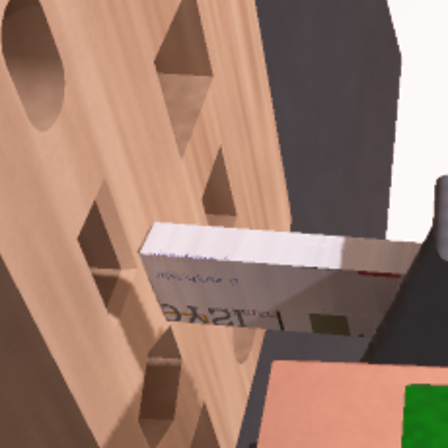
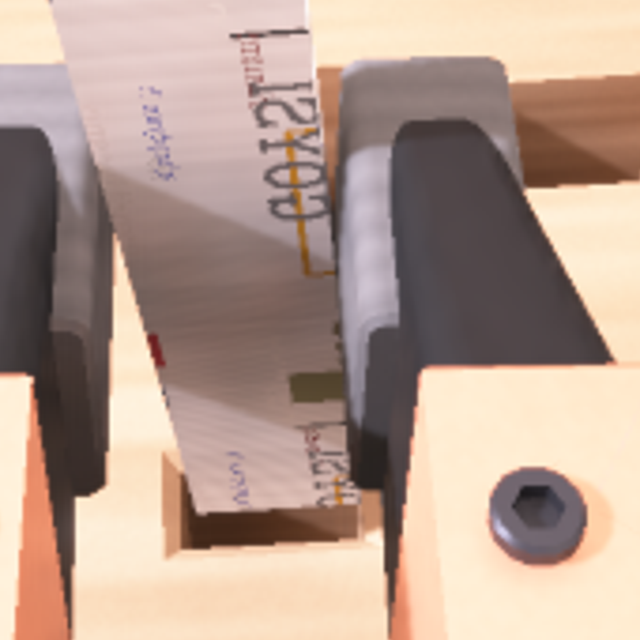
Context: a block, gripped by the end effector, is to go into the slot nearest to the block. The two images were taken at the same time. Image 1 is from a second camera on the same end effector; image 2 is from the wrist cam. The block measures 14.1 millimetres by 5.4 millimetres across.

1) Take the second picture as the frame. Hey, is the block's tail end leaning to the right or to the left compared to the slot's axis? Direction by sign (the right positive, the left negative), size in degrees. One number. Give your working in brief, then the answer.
Tip at (279, 483)
50 mm back along its center line: (219, 181)
If it were straight, that would be at (254, 142)
The difference has a component of 37.6 px to the left
At about 15.01 px/mm, that's 37.6 / 15.01 = 2.5 mm
Its tail end leans asin(2.5 / 50) = 3° that way, so its tip points to the right
Answer: -3

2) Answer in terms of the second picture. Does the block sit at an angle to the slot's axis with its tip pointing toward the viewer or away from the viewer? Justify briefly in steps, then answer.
Tip at (279, 483)
50 mm back along its center line: (219, 181)
If it were straight, that would be at (254, 142)
The difference has a component of 34.5 px toward the viewer
At about 12.28 px/mm, that's 34.5 / 12.28 = 2.8 mm
Its tail end leans asin(2.8 / 50) = 3° that way, so its tip points away from the viewer
Answer: away

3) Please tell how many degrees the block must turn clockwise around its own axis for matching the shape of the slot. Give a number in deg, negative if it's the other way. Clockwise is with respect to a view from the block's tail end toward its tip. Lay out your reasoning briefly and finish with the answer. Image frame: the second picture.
Across its tip, its midline runs from (208, 487) to (349, 478)
Matched to the slot, that would run from (208, 488) to (349, 477)
So it's rolled about 1° clockwise
Answer: -1

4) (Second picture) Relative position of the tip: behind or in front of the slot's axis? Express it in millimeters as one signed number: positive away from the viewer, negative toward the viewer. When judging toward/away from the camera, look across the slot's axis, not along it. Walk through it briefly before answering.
The second picture: tip at (279, 483), slot at (270, 497)
The first picture: tip at (153, 272), slot at (109, 255)
Let g be the gap along the axis, d the offset away from the second picture's camera, and s the offset to the right in the second picture
s ≈ 0.9 mm
In the second picture it looks 1.2 mm out along the axis: 0.44 g + 0.9 d - 0.01 s = 1.2
In the first picture it looks 5.7 mm out along the axis: 0.93 g + 0.22 d + 0.29 s = 5.7
Solving: g = 6.3 mm, d = -1.7 mm
Answer: -1.7
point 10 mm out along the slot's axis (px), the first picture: (184, 259)
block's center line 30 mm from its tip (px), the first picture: (375, 289)
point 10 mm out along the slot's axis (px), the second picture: (265, 445)
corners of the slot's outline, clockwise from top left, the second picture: (178, 464), (357, 453), (364, 532), (180, 543)
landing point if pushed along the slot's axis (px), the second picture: (281, 514)
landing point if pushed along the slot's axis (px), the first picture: (107, 269)

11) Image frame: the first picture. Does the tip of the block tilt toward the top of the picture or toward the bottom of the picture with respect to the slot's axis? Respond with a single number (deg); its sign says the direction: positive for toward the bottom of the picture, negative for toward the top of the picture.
-1

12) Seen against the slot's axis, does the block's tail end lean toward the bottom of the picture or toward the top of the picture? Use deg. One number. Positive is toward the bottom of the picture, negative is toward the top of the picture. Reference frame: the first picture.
+1

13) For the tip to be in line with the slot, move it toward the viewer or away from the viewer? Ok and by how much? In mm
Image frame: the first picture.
away, 0.3 mm

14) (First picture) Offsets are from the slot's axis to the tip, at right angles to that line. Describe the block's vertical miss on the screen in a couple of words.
Too far down

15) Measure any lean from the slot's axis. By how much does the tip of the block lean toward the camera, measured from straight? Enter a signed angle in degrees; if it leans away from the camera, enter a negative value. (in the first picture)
-4°

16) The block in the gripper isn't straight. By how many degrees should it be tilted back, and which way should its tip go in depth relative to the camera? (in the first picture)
4°, tip toward the camera
